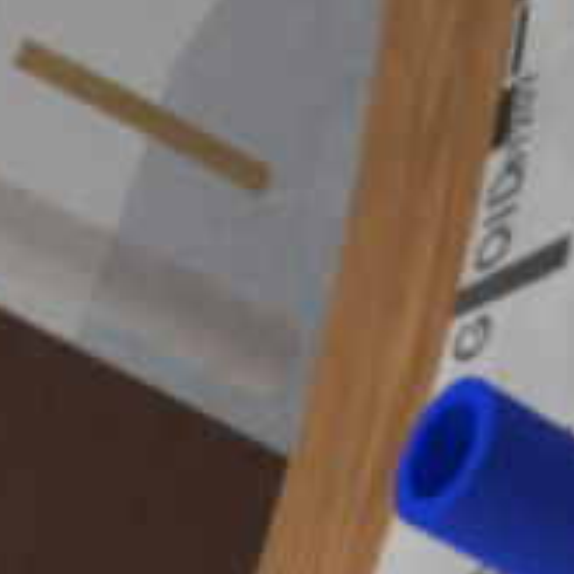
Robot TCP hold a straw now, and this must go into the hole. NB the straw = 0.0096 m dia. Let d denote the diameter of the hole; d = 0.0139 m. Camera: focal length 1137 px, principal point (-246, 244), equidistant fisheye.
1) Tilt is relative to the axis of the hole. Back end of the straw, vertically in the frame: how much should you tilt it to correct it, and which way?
2.0°, up
